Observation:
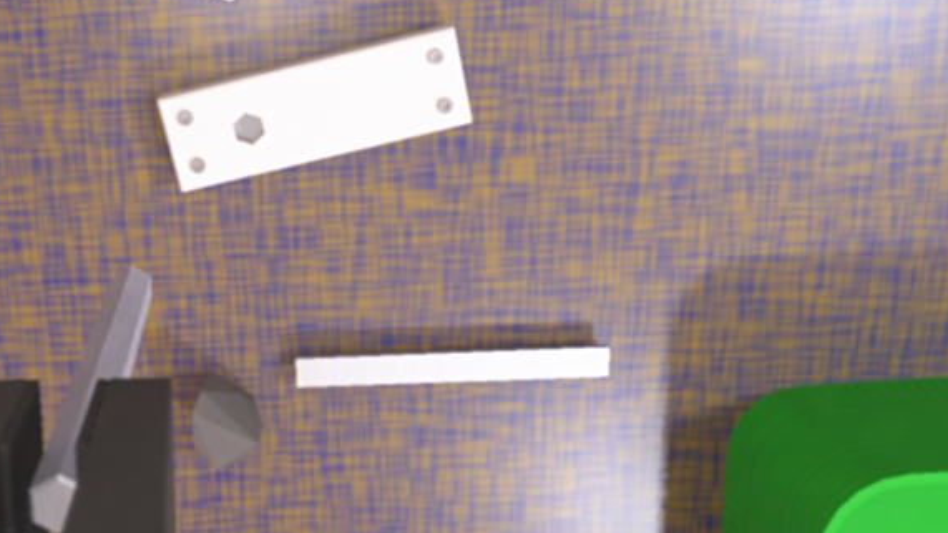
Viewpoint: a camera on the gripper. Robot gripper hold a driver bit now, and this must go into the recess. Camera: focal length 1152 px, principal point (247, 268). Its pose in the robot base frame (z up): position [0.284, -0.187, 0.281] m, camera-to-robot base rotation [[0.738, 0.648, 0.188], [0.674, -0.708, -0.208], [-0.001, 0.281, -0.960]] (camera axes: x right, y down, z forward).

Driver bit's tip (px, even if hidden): (132, 285)
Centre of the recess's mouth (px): (248, 129)
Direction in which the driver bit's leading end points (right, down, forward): [0.00, -0.28, 0.96]
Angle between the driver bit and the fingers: 0 deg
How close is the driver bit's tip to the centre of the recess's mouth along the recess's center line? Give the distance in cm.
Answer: Can't tell exactly from nearly end-on: about 6.20 to 9.00 cm. A look from the side would help.
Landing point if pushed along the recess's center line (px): (161, 198)
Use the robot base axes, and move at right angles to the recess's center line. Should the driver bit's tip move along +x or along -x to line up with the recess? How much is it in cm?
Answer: +x, 0.42 cm
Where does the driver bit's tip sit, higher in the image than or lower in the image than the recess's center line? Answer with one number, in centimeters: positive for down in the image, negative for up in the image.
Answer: 1.67
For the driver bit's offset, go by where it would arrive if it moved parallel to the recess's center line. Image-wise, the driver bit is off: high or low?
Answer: Low
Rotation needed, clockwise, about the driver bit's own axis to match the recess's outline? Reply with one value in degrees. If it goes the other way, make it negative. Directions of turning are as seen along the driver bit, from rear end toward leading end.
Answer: -13
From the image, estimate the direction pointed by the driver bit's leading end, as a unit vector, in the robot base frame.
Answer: [0.00, 0.00, -1.00]
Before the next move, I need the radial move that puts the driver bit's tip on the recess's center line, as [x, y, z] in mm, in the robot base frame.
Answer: [4.2, 26.5, 0.0]
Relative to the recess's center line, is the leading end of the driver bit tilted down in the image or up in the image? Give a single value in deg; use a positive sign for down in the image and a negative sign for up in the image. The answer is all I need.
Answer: 0
